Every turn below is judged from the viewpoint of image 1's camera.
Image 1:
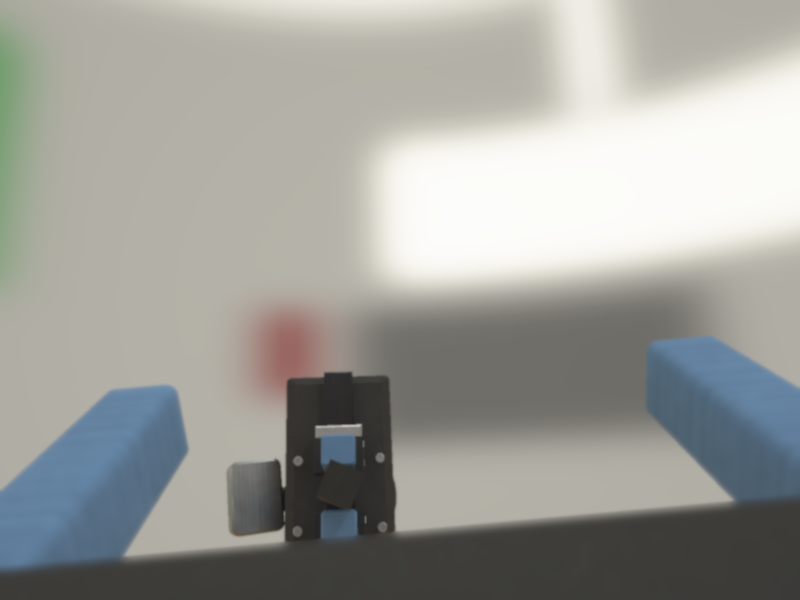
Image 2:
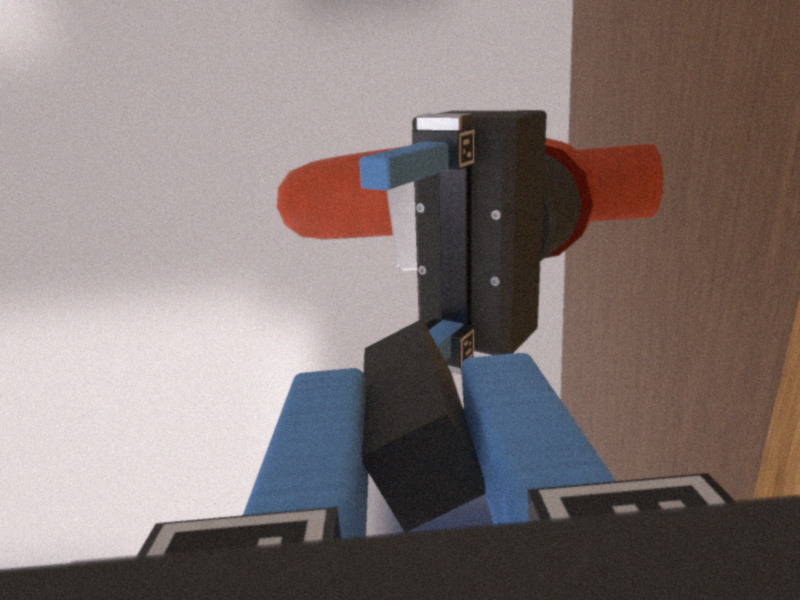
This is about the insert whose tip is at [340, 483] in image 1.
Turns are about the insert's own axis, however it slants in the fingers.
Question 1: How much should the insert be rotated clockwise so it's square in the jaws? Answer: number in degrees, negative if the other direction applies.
-23
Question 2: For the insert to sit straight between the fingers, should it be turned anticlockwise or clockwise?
anticlockwise
